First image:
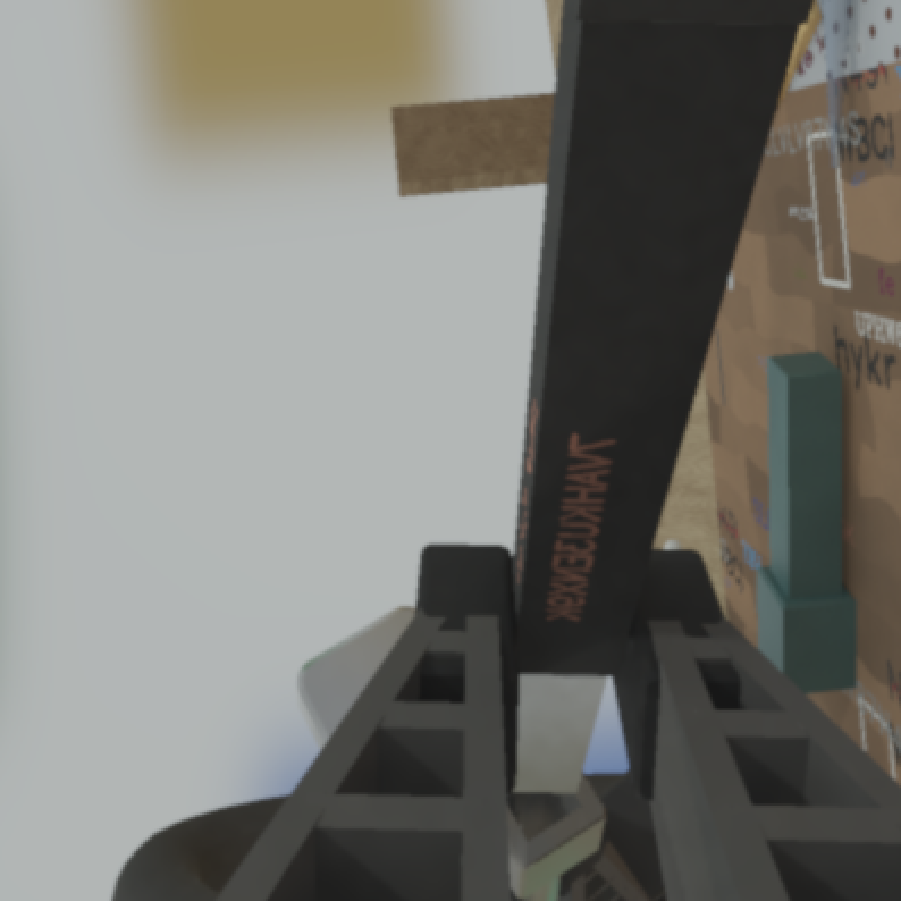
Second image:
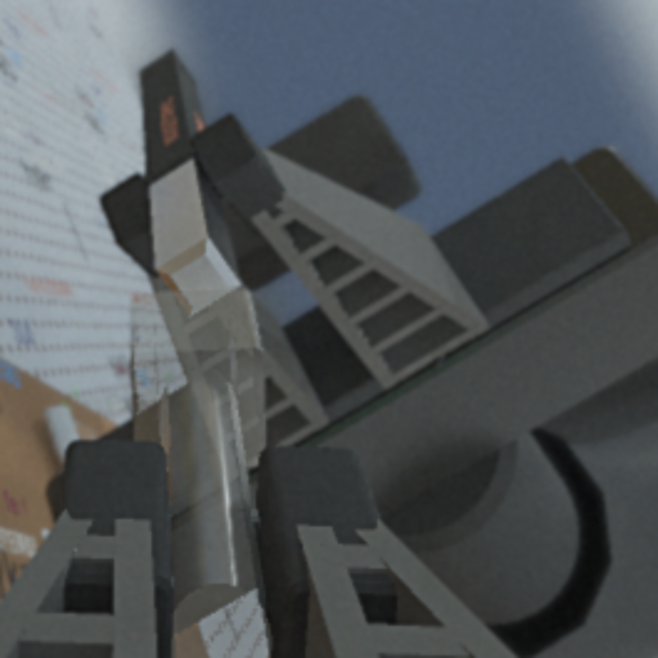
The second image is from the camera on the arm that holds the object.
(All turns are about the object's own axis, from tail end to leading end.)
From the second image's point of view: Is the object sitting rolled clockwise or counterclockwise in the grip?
counterclockwise

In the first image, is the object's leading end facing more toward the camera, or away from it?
toward

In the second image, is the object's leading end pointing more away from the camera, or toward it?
away

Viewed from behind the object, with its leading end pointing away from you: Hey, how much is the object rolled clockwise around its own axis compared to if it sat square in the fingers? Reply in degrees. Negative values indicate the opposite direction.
-5.1
